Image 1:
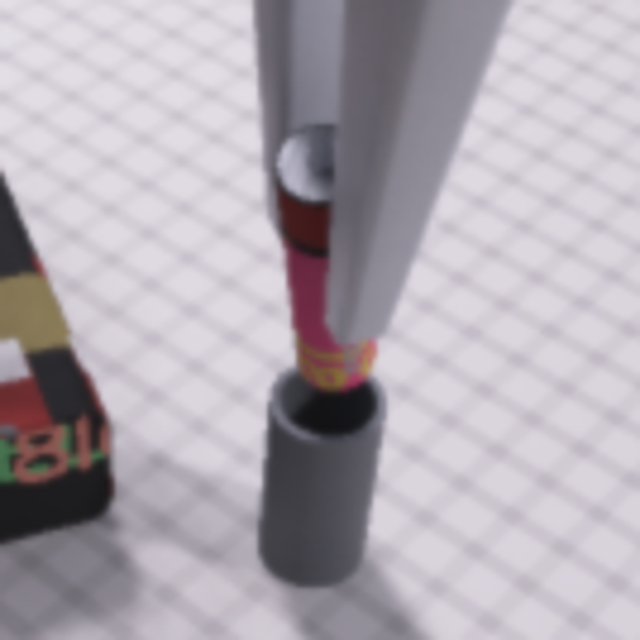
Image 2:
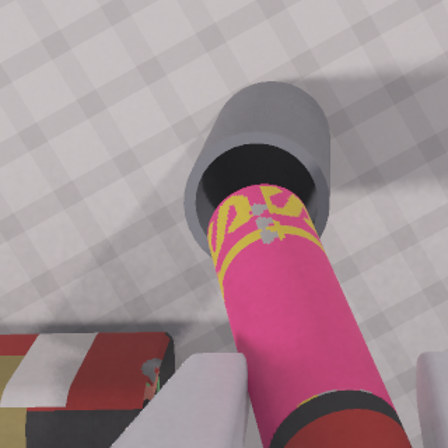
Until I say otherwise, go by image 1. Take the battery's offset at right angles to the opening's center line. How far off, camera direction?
0.7 mm too close to the camera.
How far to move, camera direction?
0.7 mm away from the camera.
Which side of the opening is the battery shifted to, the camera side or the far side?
The camera side, 0.7 mm.
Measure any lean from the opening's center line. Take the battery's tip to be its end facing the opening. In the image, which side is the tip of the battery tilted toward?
Right
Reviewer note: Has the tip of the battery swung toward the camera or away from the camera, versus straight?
The tip has swung 18° away from the camera.
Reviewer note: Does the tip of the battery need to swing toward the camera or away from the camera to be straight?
The tip needs to swing 18° toward the camera.
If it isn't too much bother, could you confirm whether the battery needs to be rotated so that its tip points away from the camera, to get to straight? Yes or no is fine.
No
